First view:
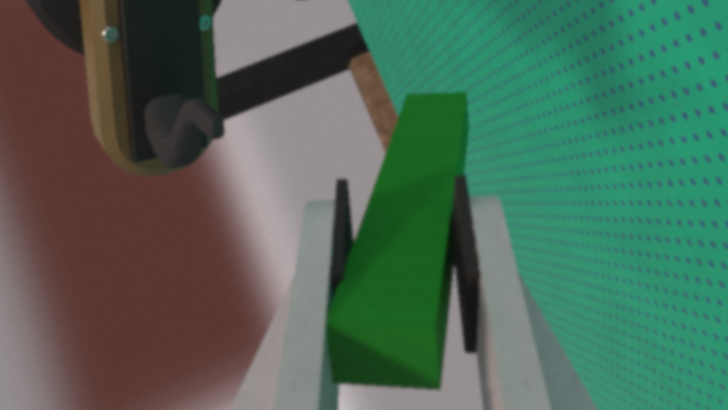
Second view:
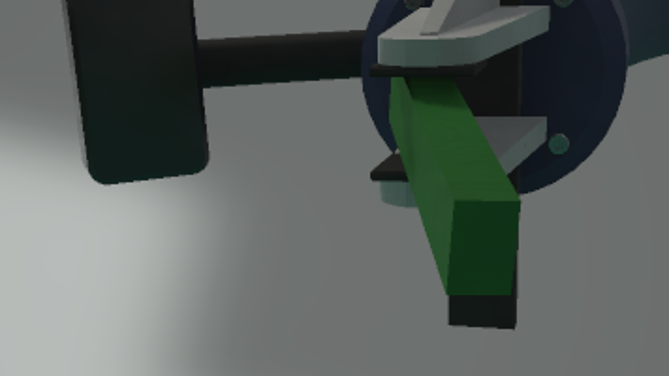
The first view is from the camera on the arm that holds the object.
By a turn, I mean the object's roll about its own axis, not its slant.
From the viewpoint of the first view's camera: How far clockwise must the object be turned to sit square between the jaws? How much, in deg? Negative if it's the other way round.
3
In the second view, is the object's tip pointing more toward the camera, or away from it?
toward
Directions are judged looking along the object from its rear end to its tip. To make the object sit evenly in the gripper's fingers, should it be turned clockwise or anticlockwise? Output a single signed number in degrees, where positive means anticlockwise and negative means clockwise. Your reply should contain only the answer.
-3
